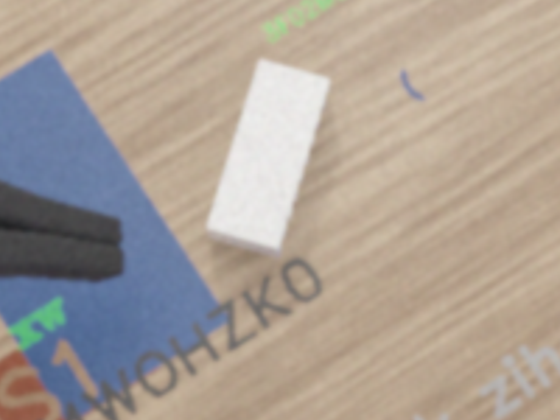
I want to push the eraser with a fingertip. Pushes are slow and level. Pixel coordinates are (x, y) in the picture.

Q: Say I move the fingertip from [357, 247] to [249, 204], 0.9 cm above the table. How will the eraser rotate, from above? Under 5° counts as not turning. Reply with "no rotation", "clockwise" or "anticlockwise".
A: clockwise
